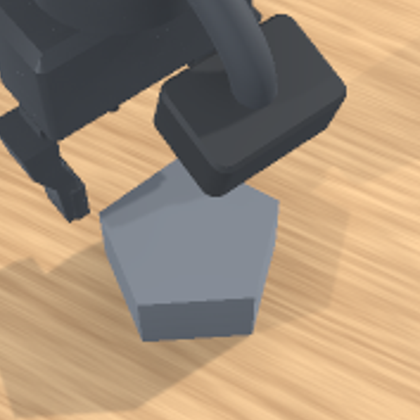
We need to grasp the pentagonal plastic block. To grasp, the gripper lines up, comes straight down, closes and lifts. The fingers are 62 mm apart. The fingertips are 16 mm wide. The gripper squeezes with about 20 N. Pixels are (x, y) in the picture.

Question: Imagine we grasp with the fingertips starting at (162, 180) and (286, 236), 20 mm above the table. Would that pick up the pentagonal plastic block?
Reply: Yes
